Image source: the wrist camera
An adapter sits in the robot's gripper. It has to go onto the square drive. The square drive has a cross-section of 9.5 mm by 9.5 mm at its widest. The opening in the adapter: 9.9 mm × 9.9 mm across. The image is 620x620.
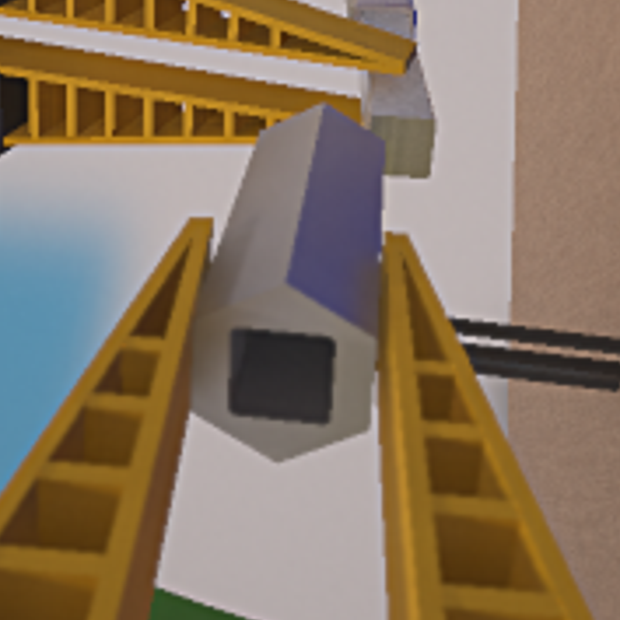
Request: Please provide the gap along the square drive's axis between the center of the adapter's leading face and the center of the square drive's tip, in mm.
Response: 6.9
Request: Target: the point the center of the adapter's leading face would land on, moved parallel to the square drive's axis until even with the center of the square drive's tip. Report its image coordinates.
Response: (321,148)
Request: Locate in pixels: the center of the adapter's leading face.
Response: (320,168)
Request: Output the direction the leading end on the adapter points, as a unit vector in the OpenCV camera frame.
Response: [0.11, -0.32, 0.94]
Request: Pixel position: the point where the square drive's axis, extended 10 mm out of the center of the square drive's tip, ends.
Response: (405,176)
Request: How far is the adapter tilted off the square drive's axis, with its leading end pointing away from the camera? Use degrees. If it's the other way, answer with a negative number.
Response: 0.7
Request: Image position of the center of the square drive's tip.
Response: (400,147)
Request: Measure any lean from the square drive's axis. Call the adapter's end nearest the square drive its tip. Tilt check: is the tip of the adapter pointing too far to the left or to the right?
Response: right
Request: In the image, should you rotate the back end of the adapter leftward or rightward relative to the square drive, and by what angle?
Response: Rightward, 3.7°
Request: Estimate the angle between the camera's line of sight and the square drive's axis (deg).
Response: 23.7
